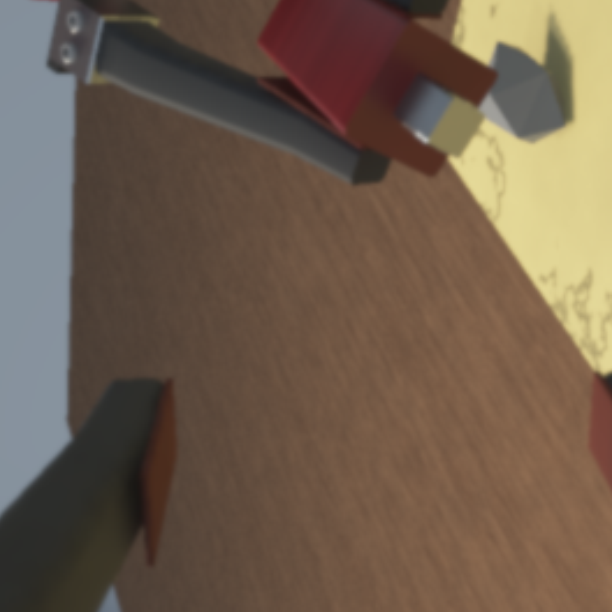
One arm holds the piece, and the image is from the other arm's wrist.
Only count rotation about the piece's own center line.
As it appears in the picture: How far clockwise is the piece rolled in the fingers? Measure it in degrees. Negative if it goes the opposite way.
16
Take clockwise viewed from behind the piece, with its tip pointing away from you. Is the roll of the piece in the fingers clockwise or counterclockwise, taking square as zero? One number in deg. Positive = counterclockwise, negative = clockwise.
16
